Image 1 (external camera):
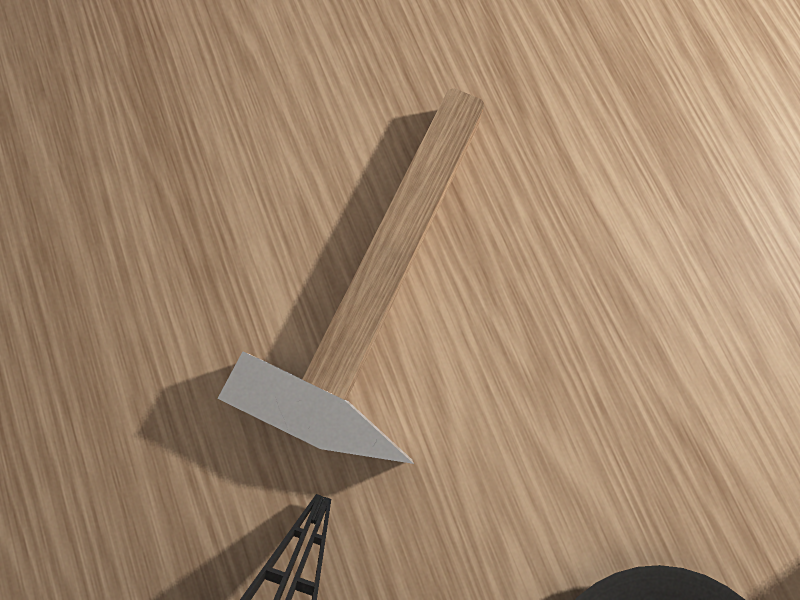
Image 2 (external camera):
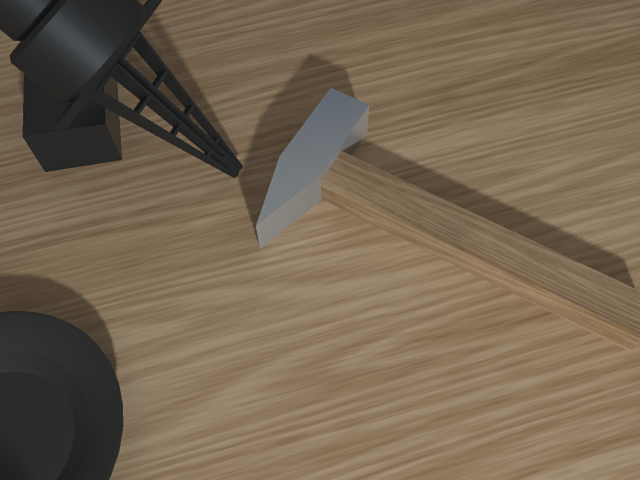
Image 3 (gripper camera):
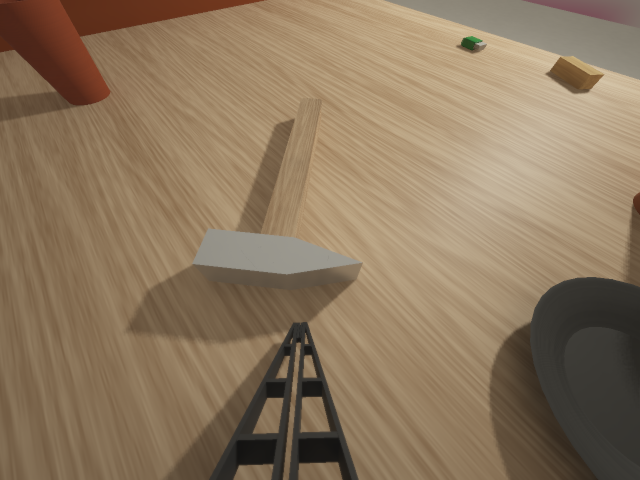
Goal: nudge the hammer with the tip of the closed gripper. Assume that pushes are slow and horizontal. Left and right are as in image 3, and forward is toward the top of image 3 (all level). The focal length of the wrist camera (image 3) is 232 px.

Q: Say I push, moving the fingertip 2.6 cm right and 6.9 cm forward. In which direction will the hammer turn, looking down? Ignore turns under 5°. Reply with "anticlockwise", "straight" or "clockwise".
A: anticlockwise

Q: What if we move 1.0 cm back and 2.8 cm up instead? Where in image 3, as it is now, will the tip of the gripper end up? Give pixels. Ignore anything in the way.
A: [297, 332]

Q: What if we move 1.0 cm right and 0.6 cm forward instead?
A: [314, 315]

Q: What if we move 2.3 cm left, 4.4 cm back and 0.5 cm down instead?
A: [261, 399]
